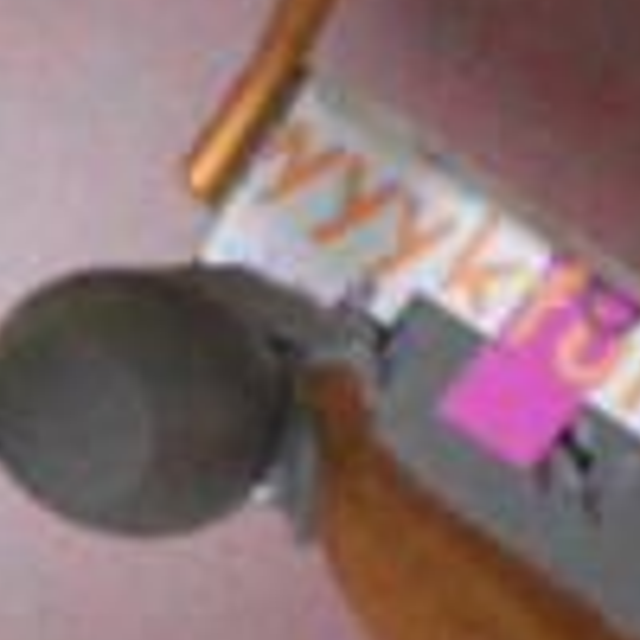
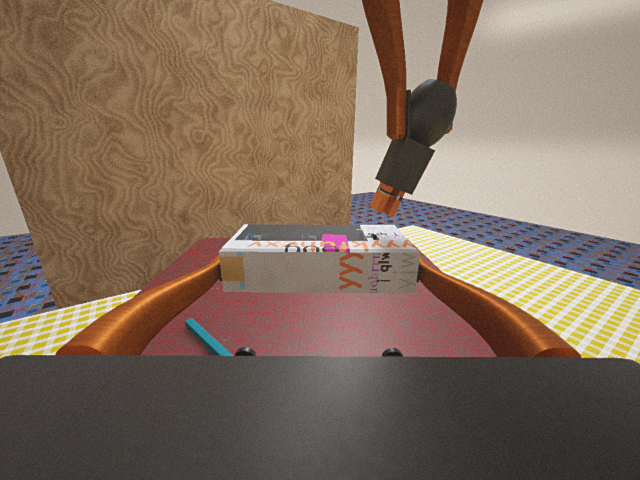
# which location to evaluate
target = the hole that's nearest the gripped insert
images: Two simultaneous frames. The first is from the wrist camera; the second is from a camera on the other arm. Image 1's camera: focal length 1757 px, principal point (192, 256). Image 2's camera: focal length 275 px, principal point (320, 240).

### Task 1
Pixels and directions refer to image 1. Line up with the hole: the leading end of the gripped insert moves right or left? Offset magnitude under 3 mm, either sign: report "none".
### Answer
right

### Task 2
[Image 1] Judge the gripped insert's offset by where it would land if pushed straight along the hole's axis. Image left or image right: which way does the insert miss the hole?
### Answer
Image left

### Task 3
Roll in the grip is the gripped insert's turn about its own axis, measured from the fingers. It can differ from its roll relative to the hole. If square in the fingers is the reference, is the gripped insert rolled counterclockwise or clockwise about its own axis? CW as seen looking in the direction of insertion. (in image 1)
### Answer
clockwise

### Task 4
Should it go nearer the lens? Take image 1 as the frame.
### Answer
No

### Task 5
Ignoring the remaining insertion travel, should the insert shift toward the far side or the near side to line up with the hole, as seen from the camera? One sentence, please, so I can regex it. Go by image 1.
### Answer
It should shift toward the far side.

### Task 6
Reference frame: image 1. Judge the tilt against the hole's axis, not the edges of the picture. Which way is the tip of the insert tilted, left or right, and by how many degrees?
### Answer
Right, 16 degrees

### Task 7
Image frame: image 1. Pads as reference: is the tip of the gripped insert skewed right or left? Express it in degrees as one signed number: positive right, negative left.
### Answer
+23

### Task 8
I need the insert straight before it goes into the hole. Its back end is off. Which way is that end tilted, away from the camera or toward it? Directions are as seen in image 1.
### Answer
Toward the camera.

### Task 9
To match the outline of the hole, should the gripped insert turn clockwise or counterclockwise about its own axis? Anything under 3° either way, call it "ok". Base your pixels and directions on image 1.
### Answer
clockwise

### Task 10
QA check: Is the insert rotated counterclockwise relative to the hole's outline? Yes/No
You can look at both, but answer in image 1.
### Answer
Yes
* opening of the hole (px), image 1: (369, 333)
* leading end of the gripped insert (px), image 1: (317, 350)
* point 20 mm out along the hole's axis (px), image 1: (374, 388)
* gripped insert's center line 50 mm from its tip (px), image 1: (140, 398)
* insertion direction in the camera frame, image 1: [0.07, -0.25, 0.96]
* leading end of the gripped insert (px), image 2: (381, 211)
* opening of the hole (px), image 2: (368, 236)
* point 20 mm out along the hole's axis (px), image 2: (370, 200)
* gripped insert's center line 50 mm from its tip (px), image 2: (426, 117)
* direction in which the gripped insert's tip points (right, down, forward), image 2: [-0.37, 0.88, 0.31]
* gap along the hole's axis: 14.0 mm
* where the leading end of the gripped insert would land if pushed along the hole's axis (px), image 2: (379, 236)
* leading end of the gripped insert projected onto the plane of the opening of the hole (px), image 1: (317, 313)

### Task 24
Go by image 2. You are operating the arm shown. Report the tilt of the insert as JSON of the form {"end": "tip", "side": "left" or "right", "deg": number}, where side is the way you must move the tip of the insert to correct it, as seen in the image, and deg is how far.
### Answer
{"end": "tip", "side": "right", "deg": 21}
